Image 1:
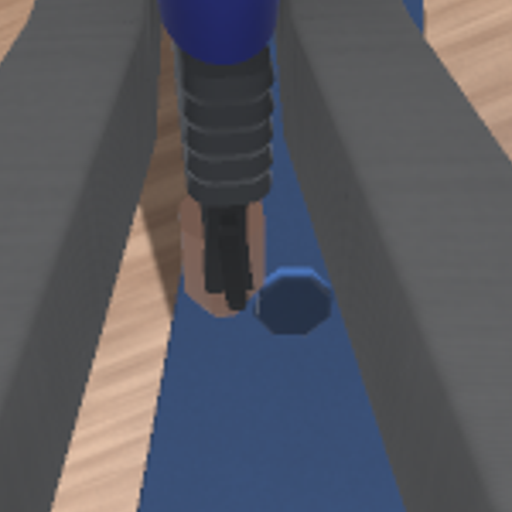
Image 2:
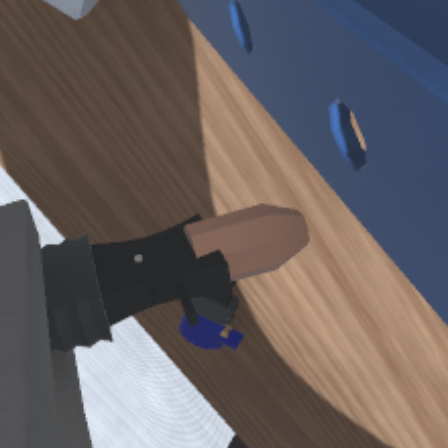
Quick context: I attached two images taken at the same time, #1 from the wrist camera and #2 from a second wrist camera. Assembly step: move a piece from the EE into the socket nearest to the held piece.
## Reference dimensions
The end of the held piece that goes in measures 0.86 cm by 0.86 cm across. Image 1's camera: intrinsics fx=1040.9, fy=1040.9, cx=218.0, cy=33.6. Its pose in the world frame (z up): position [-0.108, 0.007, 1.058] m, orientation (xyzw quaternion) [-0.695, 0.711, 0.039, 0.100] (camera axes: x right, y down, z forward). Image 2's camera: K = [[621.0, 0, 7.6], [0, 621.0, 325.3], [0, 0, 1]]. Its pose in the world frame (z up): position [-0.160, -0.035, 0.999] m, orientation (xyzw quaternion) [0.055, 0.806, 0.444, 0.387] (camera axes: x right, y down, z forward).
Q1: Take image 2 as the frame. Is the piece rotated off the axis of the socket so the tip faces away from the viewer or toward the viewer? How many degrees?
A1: 3° away

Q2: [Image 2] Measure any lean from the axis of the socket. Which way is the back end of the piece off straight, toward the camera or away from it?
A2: Toward the camera, by 3°.

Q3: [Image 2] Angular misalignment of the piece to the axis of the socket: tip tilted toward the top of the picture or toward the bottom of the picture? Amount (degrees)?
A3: 8° down

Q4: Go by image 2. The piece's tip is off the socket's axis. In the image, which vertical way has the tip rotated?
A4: Down
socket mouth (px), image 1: (292, 300)
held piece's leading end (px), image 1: (223, 299)
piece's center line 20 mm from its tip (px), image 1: (220, 176)
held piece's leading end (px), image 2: (302, 228)
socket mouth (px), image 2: (347, 135)
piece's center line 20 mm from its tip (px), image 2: (153, 268)
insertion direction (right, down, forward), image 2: [0.90, -0.37, -0.24]
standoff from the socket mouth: 9.2 mm
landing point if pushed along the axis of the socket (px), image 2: (373, 199)
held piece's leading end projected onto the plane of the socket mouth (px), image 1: (234, 345)
